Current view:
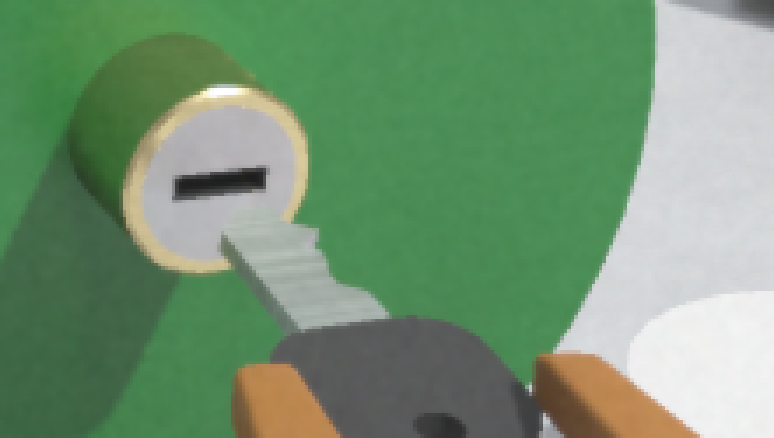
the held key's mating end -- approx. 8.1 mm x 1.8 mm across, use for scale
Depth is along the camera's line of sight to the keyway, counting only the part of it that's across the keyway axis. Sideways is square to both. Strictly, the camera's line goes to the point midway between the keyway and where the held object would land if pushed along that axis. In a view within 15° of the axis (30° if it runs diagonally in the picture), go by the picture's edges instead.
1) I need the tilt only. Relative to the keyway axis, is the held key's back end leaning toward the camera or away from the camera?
Away
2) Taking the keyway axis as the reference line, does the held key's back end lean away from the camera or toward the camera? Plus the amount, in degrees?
Away, 6°
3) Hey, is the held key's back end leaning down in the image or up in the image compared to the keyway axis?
Down
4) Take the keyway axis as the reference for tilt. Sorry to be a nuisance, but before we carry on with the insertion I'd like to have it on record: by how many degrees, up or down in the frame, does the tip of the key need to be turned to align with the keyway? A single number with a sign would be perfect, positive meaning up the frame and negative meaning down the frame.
-4°
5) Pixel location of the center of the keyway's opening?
(220, 183)
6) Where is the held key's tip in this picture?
(250, 216)
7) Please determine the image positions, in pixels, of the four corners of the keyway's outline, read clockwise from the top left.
(173, 176), (267, 165), (265, 190), (171, 201)
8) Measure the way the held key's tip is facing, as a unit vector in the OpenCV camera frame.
[-0.47, -0.43, 0.77]
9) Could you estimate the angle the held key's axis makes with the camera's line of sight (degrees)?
41°
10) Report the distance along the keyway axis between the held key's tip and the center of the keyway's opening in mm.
6.8 mm
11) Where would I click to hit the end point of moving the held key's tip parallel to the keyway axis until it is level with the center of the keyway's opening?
(217, 184)
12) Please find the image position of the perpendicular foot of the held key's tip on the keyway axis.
(252, 215)
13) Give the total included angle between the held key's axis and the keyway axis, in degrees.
7°
